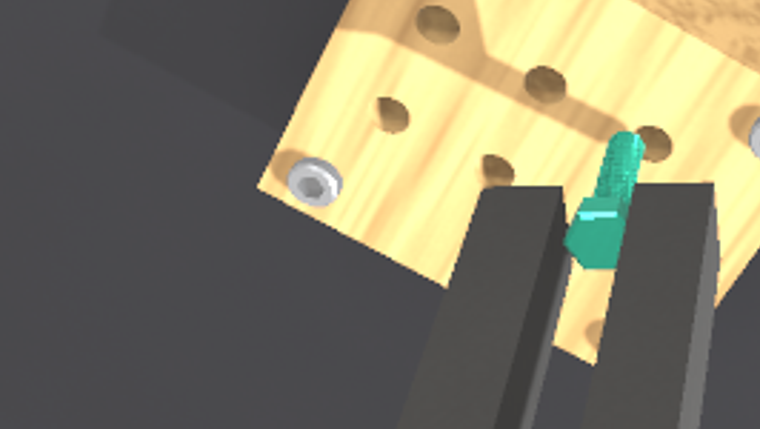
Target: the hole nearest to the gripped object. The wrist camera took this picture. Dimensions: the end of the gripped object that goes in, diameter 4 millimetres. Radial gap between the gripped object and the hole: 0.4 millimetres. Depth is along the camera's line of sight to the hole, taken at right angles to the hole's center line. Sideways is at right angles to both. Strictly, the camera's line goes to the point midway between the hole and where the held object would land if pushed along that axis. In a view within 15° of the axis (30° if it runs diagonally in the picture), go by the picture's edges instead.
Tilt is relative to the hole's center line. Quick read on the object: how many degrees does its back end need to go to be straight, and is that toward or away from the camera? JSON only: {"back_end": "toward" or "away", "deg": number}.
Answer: {"back_end": "away", "deg": 11}
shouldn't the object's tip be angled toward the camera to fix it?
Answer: yes
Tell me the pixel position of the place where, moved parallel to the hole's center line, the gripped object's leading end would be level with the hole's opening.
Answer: (629, 139)
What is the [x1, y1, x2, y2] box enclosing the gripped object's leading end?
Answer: [607, 129, 644, 163]
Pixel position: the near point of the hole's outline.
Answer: (659, 127)
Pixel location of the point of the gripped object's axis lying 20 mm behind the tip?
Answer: (601, 238)
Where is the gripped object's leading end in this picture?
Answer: (626, 146)
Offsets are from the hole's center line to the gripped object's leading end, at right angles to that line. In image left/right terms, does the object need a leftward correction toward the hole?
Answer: No
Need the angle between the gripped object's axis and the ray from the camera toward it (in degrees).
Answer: 27°
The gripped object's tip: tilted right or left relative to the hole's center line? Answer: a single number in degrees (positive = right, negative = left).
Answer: -5
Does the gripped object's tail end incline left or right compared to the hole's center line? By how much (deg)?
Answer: right, 5°
